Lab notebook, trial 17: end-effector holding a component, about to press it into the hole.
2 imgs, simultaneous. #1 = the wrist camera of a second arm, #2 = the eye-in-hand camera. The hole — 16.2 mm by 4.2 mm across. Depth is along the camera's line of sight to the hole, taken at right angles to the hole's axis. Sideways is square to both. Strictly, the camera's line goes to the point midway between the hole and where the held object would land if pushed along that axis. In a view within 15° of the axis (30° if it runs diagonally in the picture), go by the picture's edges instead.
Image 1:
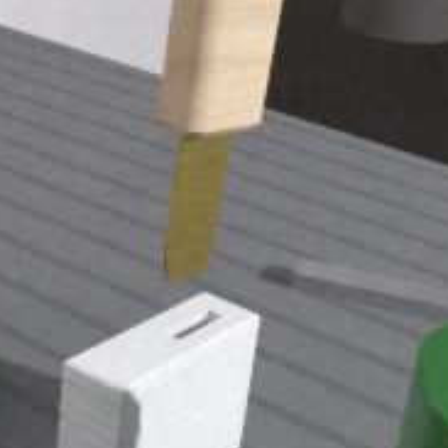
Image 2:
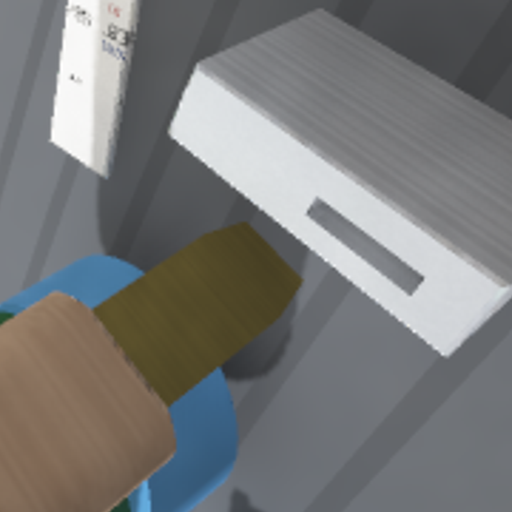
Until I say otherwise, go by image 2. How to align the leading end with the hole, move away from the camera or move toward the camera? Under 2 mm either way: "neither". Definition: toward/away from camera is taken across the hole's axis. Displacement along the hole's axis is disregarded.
neither

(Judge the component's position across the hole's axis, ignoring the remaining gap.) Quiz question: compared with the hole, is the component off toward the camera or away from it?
Away from it

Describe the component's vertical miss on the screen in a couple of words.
Too far up

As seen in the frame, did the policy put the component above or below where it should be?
Above

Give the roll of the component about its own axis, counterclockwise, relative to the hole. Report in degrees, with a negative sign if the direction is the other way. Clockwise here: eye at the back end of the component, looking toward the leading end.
-11

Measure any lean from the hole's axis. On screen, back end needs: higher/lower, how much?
Higher, 2°

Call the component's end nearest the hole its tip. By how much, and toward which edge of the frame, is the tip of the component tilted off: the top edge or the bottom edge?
2° toward the top edge
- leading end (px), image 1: (183, 277)
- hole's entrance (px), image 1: (194, 324)
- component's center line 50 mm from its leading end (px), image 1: (220, 43)
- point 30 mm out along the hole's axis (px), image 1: (209, 197)
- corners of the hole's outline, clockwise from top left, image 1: (163, 332), (208, 309), (223, 316), (178, 339)
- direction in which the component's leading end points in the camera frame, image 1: [-0.11, 0.86, 0.49]
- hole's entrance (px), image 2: (361, 244)
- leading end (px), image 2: (273, 251)
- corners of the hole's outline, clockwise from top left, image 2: (316, 195), (425, 277), (410, 296), (305, 214)
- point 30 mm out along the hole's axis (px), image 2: (233, 338)
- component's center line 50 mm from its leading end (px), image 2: (7, 445)
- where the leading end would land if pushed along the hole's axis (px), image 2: (326, 215)
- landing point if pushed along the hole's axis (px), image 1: (177, 332)

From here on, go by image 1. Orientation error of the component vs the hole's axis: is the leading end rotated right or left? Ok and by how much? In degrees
left, 2°

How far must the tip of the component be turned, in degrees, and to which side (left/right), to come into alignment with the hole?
2 degrees, right
